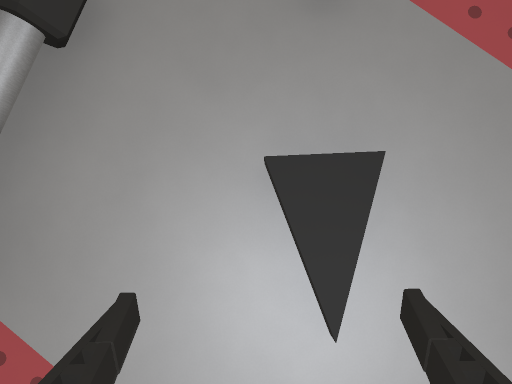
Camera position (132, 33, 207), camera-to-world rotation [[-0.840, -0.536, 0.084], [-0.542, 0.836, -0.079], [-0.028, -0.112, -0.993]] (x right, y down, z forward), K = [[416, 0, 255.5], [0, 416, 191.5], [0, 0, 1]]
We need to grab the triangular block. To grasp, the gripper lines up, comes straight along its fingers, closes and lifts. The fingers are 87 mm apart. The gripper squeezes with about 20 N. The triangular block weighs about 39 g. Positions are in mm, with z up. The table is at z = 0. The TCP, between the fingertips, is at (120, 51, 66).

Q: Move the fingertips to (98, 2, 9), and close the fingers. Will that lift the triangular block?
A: Yes.
